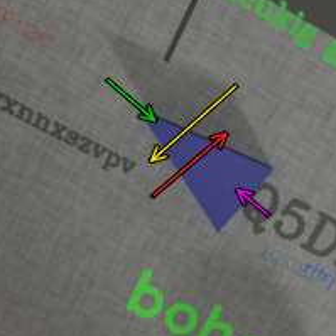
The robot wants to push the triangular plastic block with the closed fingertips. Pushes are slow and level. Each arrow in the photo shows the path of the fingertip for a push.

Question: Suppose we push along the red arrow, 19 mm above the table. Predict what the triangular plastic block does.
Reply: It slides, and turns clockwise by about 60° (seen from above).
